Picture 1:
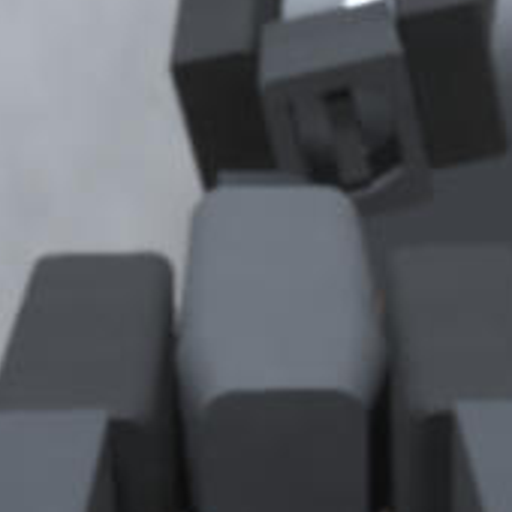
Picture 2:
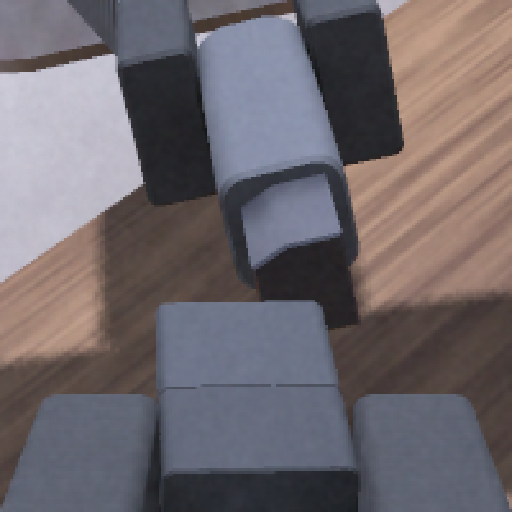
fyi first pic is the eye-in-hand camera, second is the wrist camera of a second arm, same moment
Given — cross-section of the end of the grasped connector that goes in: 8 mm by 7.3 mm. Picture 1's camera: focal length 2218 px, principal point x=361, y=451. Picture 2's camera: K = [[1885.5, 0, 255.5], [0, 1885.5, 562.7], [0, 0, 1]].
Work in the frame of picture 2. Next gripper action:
Tilt the grasped connector's rear end 3.3 degrees to the far side, pivoting on its tip. Turn it 13.1 degrees counterclockwise, as seen from its rear end. Shift the grasped connector 5.9 mm left and 1.5 mm to the near side. Then guide it straight in.
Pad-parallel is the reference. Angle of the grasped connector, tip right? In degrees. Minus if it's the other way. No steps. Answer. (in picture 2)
+0.4
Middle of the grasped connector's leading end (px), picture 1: x=272, y=228
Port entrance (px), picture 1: x=347, y=143
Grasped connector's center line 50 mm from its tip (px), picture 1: x=283, y=449
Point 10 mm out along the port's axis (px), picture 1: x=353, y=175
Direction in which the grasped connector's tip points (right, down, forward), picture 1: [-0.05, -0.30, 0.95]
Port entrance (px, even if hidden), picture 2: x=238, y=382
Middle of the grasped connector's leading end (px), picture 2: x=305, y=290
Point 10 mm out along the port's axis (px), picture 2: x=231, y=324
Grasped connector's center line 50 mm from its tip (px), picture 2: x=253, y=69
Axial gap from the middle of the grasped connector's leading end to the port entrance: 17.4 mm
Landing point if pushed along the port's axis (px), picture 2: x=326, y=388
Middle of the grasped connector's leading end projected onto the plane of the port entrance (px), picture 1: x=271, y=167
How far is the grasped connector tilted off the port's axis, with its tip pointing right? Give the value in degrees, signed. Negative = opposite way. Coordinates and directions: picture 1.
-0.4
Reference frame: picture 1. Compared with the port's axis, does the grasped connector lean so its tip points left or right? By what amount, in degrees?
Left, 0.4 degrees
